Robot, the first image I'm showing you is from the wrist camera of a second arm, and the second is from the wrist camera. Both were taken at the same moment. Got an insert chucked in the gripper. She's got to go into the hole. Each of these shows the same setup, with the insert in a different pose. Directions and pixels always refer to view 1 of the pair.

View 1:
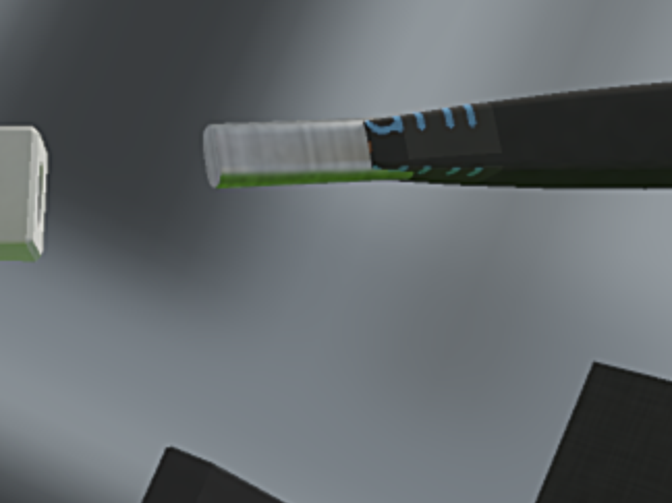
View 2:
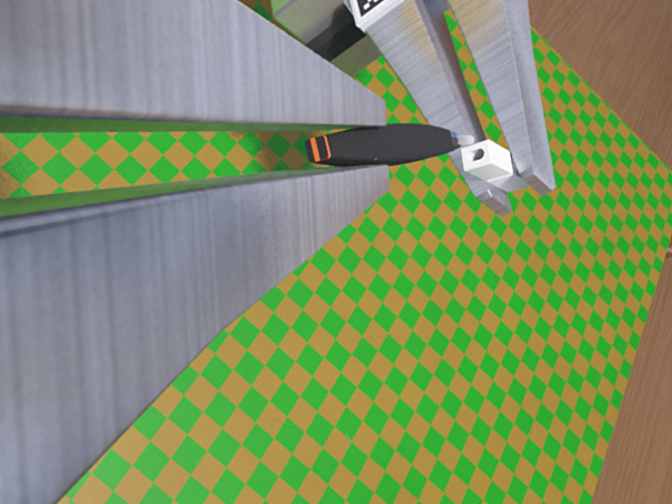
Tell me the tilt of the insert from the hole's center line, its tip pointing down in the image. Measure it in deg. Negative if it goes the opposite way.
3.9

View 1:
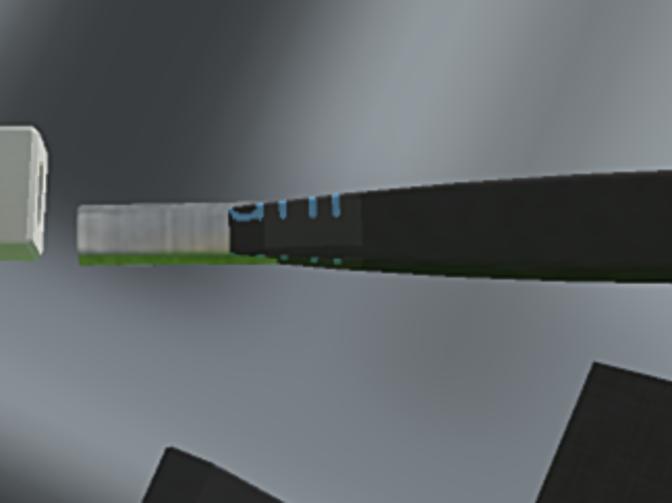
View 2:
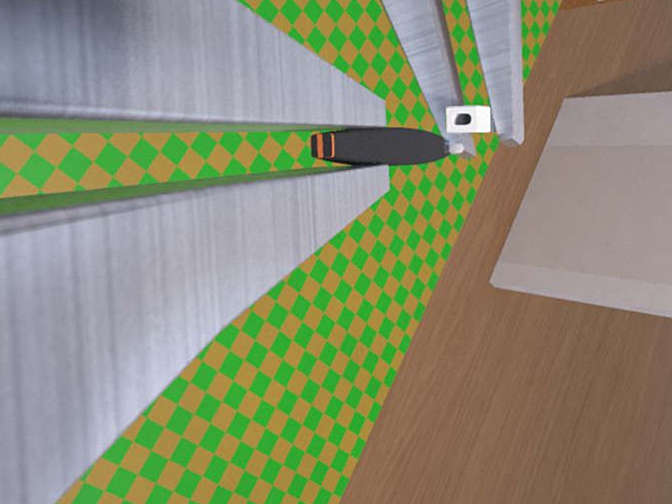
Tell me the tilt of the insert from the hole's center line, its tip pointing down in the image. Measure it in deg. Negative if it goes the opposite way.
2.8

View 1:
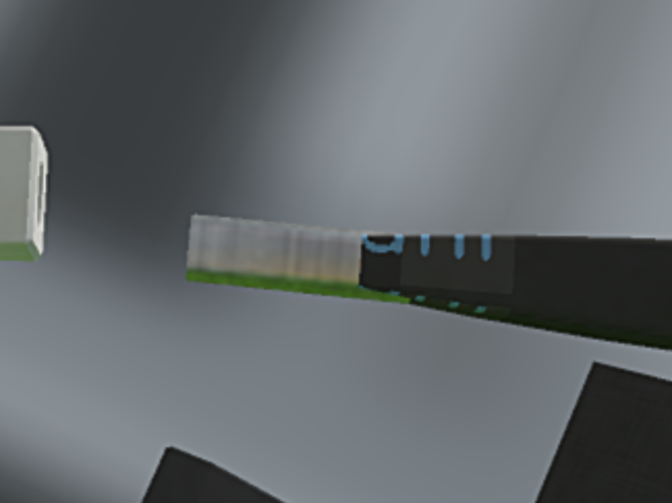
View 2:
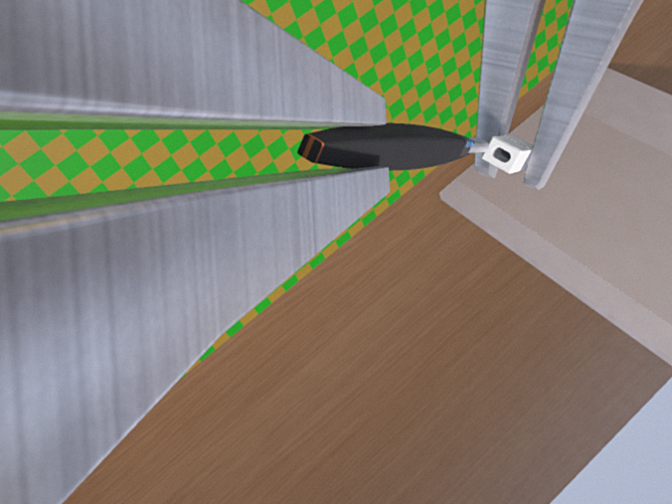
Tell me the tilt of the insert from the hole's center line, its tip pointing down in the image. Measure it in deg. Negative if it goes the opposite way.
-3.7

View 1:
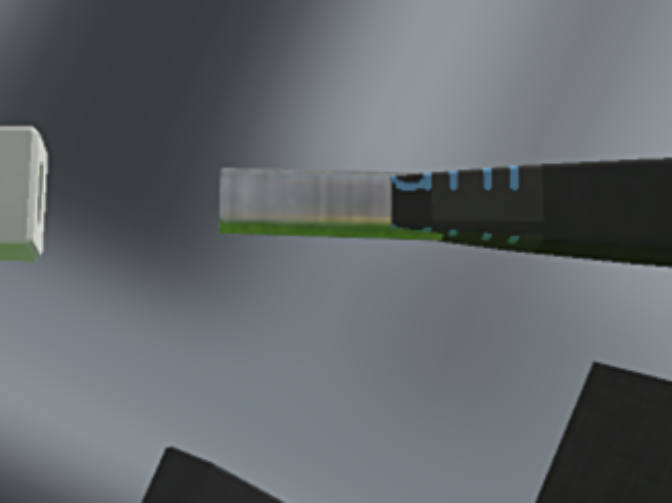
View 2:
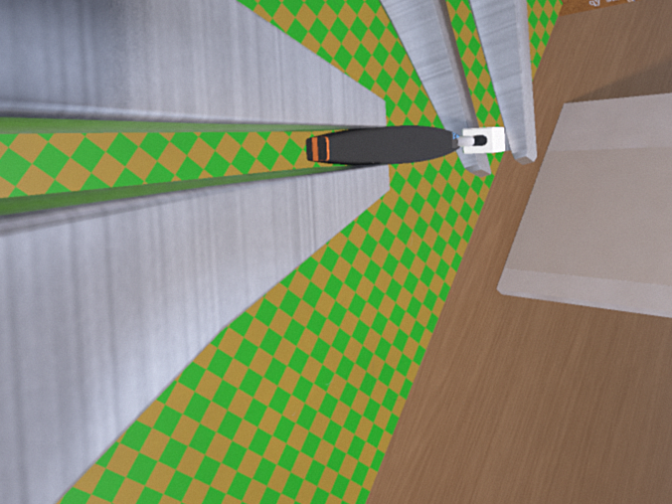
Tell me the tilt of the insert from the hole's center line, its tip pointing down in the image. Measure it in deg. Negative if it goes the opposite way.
0.0

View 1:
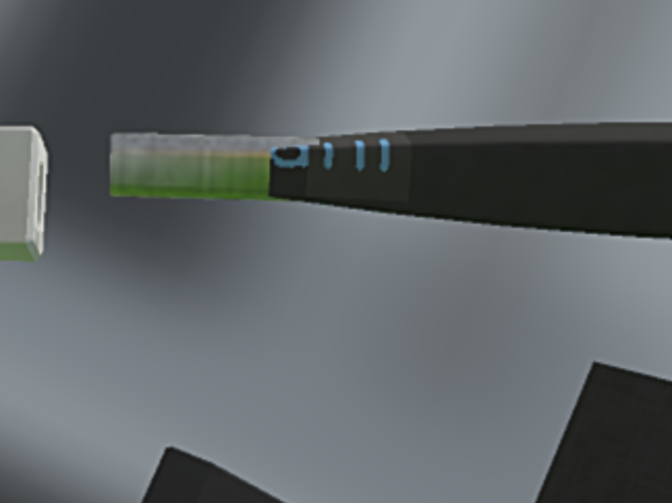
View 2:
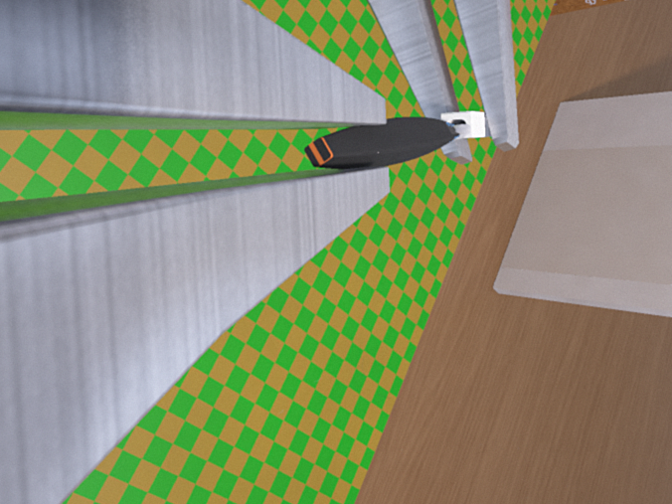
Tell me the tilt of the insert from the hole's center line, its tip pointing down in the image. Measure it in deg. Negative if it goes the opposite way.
-0.3
